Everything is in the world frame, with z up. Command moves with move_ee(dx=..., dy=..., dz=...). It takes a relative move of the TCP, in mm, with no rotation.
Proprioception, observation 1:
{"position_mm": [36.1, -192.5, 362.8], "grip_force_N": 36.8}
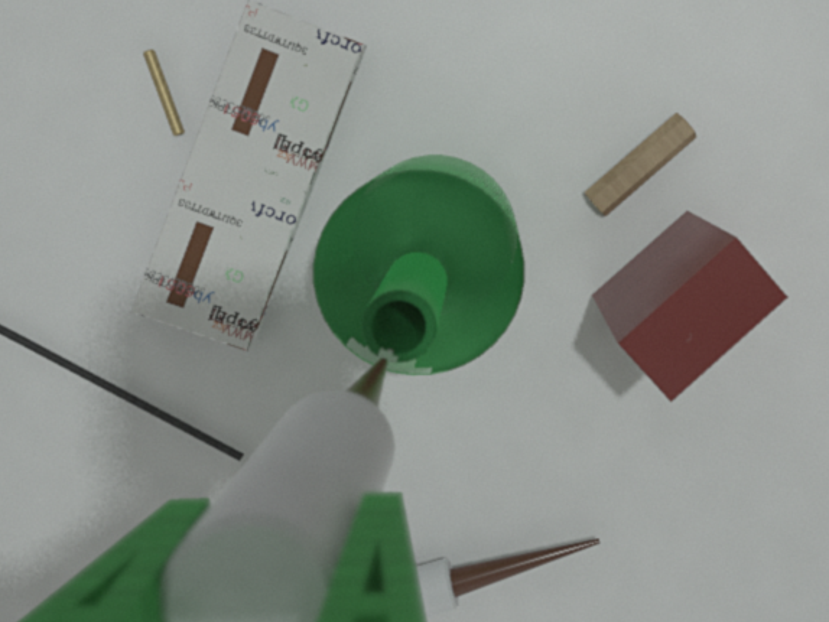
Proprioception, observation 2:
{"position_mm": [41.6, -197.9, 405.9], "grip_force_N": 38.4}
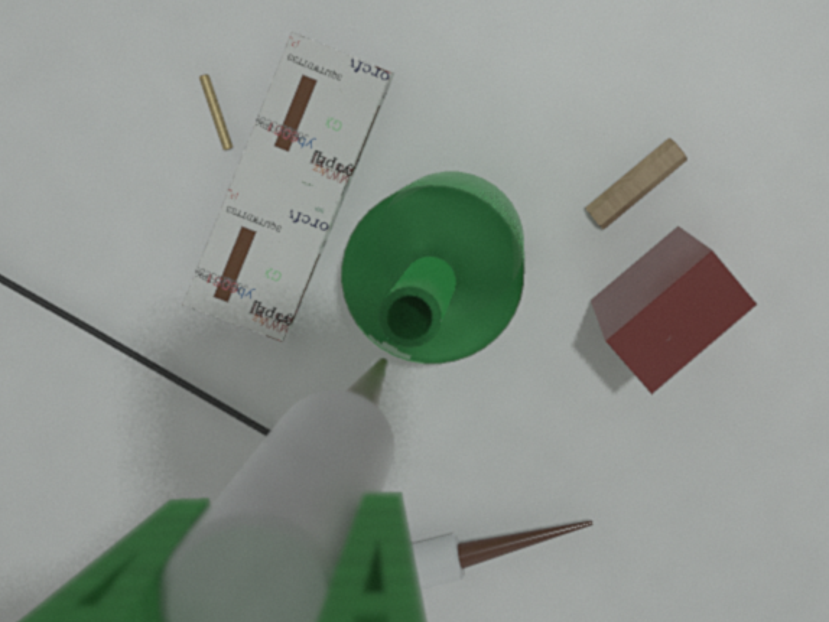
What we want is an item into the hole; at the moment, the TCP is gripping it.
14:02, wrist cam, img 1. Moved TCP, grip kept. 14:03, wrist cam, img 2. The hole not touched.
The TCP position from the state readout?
[41.6, -197.9, 405.9]

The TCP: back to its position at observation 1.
move_ee(dx=-5.5, dy=5.4, dz=-43.1)

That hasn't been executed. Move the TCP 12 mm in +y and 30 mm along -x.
move_ee(dx=-30.0, dy=12.0, dz=0.0)
